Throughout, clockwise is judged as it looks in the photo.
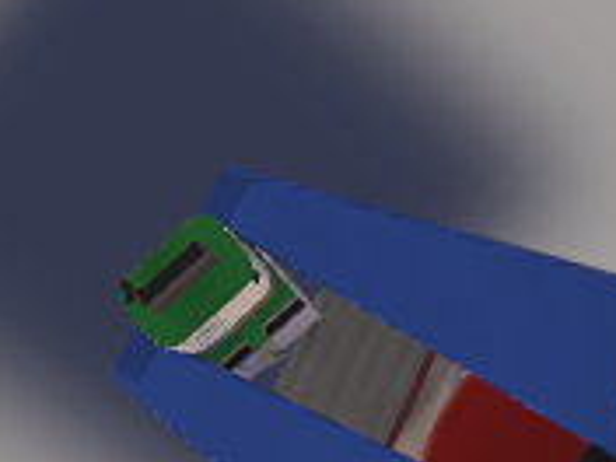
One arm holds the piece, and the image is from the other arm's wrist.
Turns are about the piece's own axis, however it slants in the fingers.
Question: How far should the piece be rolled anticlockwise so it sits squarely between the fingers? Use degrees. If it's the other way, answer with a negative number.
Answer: 20
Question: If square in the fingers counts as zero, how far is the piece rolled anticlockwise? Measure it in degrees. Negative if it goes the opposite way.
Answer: -20
